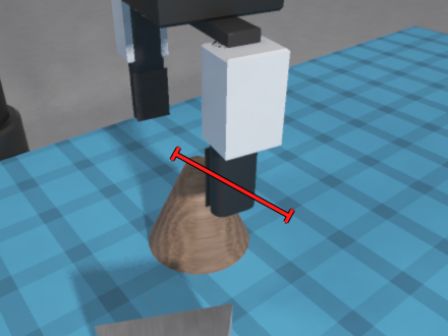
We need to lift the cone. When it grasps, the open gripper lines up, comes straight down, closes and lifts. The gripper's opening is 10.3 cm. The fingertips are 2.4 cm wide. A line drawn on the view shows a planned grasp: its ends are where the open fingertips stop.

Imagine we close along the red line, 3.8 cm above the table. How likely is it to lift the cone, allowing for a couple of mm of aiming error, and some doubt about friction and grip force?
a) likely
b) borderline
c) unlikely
c
